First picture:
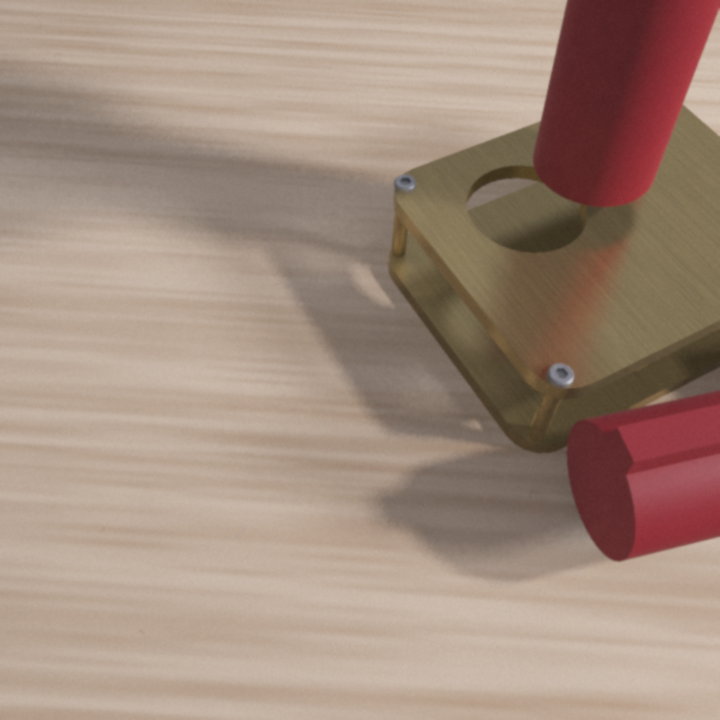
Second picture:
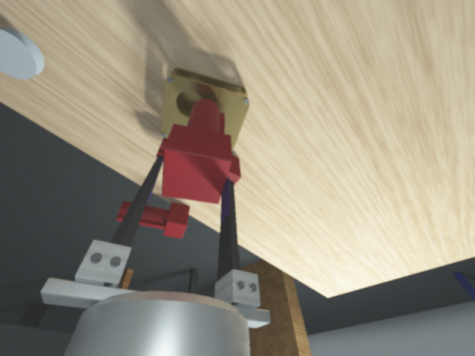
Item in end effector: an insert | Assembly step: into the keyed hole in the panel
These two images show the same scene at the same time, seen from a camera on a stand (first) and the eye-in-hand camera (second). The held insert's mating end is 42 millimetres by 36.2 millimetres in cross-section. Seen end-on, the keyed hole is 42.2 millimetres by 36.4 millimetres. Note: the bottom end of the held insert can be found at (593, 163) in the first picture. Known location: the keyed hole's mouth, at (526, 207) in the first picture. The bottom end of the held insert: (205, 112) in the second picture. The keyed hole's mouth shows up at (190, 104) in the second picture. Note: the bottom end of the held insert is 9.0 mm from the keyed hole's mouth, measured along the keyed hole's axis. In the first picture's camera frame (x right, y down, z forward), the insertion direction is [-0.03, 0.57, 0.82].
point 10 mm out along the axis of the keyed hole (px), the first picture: (533, 182)
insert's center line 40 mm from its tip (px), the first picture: (628, 46)
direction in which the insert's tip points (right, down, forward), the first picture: [0.00, 0.58, 0.82]
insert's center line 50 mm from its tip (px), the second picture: (202, 131)
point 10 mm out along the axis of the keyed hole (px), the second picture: (189, 107)
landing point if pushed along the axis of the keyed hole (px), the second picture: (206, 109)
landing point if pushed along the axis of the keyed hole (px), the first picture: (586, 185)
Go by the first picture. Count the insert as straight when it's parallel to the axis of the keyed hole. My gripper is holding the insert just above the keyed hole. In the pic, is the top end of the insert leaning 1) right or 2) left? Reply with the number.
2
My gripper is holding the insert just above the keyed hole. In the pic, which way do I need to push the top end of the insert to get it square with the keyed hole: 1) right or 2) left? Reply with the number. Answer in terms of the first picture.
1
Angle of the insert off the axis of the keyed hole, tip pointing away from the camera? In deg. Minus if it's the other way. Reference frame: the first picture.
0
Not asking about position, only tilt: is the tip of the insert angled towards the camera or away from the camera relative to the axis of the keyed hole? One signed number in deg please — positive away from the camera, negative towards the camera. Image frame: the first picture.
0
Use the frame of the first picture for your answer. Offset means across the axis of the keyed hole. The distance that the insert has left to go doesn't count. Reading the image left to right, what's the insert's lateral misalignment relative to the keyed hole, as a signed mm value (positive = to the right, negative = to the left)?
+15.2 mm
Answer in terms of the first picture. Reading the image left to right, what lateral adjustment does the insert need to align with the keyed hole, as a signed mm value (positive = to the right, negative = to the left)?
-15.2 mm
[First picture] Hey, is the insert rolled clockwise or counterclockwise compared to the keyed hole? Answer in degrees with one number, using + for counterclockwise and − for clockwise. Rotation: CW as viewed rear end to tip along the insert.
3
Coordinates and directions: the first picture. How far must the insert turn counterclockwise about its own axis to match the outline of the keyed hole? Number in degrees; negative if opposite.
-3
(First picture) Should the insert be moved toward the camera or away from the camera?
toward the camera
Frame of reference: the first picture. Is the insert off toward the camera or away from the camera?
away from the camera
